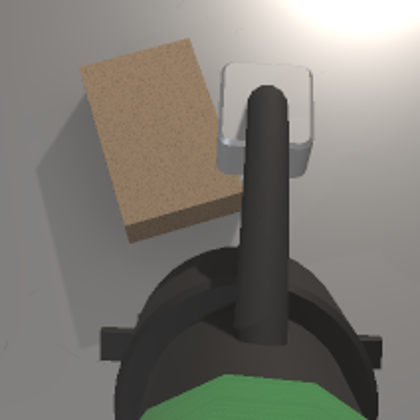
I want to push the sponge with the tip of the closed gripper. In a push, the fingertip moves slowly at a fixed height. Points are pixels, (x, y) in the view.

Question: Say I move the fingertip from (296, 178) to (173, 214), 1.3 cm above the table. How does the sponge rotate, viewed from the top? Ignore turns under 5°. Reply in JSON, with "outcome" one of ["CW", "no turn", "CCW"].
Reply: {"outcome": "CW"}

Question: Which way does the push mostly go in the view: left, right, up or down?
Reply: left
